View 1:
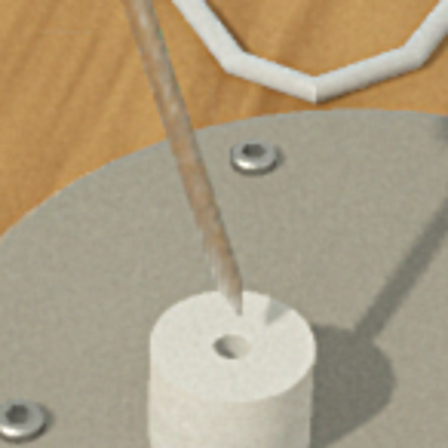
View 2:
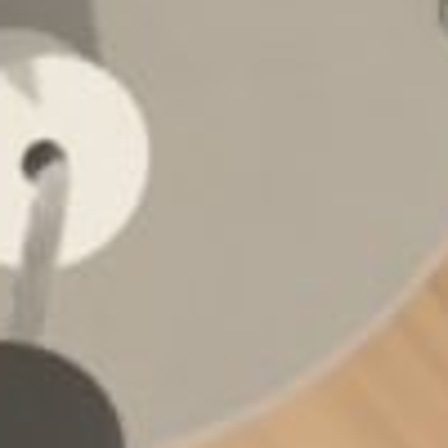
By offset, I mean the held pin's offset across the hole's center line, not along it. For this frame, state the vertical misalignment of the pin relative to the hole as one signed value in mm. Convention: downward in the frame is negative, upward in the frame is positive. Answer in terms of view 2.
+1 mm

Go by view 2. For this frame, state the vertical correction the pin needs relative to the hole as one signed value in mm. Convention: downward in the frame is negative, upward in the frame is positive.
-1 mm

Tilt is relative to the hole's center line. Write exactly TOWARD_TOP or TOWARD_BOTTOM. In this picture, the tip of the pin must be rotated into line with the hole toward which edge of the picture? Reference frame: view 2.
TOWARD_BOTTOM

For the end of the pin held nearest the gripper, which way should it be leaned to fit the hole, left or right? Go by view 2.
right

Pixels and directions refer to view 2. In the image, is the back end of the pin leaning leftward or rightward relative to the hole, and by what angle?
Leftward, 18°
